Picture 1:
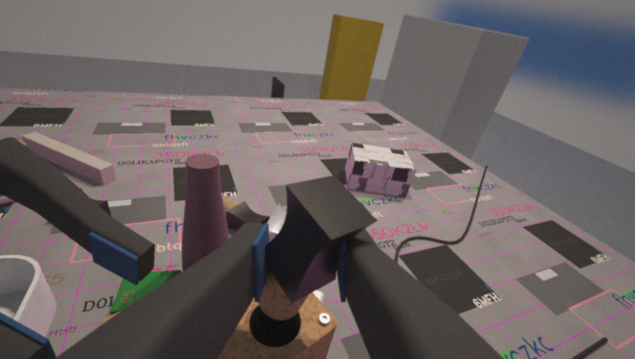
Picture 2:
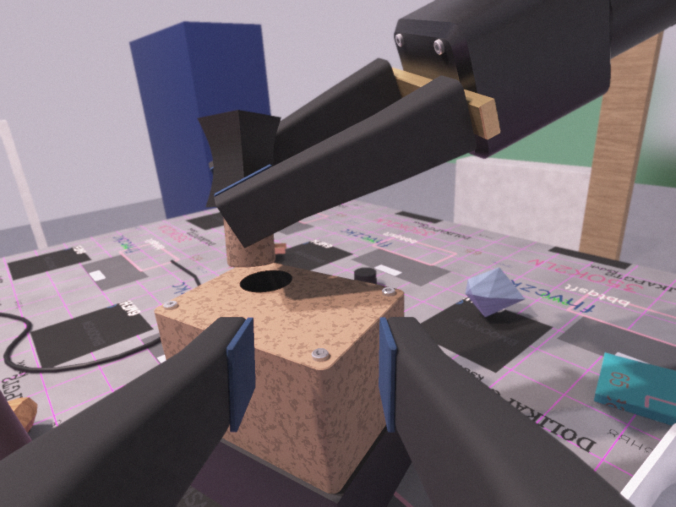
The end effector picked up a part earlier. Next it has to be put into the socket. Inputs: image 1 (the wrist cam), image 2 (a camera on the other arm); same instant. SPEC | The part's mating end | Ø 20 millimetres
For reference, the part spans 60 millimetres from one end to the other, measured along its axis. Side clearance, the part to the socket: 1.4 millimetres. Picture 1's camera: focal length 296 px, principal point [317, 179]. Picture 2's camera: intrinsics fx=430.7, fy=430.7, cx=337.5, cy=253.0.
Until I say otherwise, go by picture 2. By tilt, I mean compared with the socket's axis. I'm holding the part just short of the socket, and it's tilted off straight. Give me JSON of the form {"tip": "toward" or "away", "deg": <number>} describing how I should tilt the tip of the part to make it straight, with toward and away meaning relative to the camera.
{"tip": "away", "deg": 13}

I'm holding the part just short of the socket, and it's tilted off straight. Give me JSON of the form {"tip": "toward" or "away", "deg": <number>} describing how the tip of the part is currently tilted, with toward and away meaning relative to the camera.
{"tip": "toward", "deg": 13}

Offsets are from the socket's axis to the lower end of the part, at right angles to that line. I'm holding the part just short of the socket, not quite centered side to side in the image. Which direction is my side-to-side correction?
Rightward.

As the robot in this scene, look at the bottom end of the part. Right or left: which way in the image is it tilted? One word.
left

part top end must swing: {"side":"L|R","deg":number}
{"side":"L","deg":3}
